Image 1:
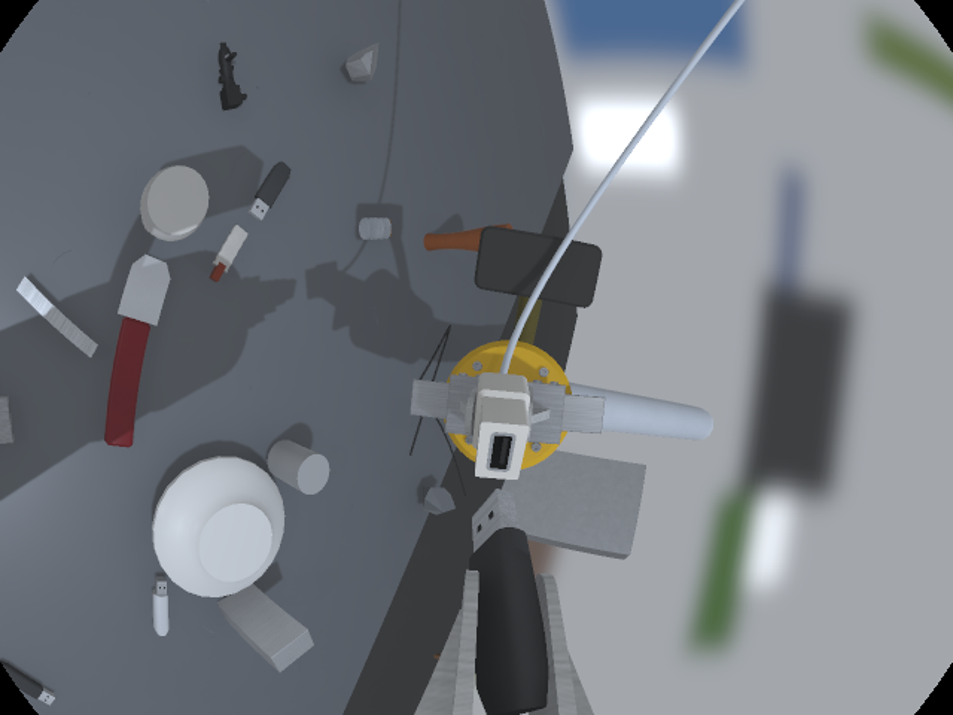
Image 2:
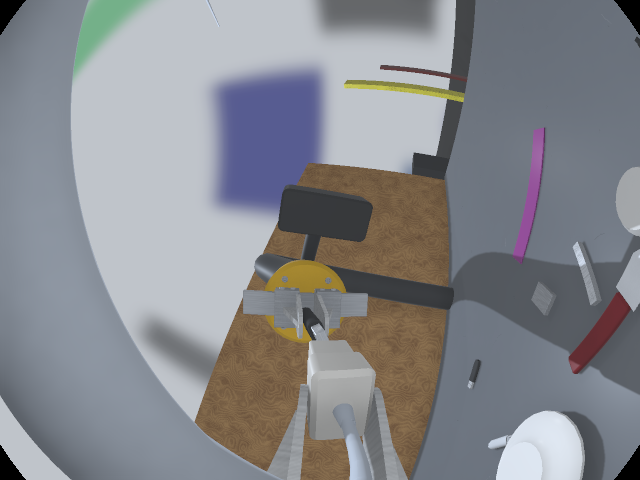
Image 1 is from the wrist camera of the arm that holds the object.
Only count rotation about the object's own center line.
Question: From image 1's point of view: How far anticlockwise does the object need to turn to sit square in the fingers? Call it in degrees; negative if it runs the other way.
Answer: 23.5
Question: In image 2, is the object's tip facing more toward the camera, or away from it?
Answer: toward
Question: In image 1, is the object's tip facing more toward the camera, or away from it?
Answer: away
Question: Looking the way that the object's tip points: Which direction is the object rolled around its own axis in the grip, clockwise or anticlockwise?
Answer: clockwise
